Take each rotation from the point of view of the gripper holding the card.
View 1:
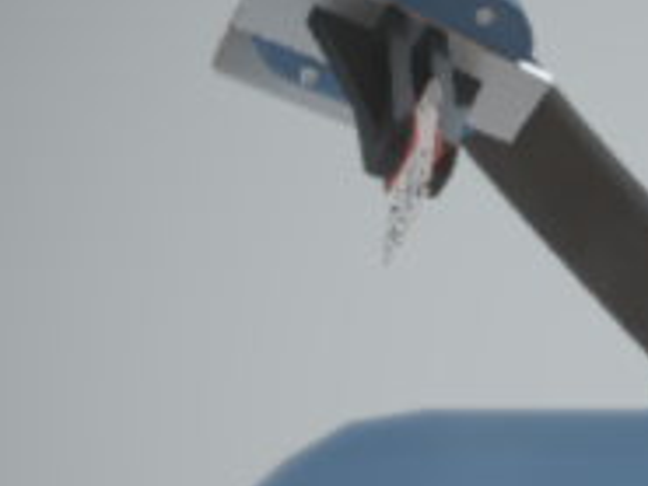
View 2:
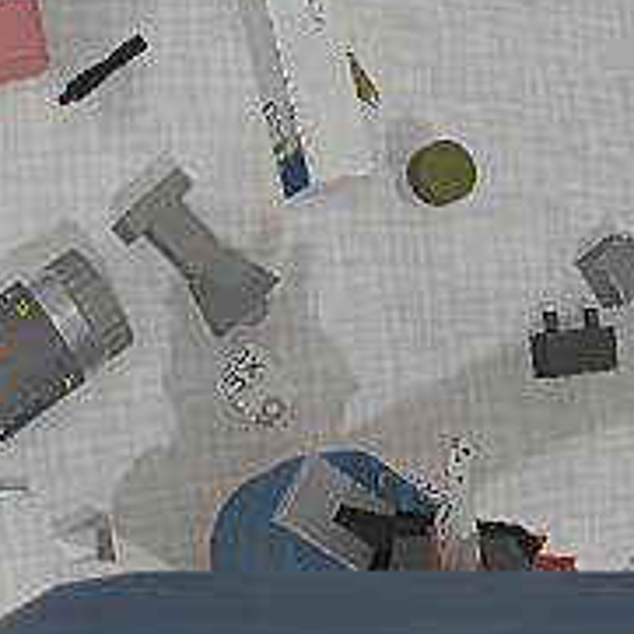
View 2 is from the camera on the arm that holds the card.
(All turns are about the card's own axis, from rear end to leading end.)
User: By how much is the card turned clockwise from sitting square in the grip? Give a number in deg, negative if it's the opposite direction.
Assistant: 9
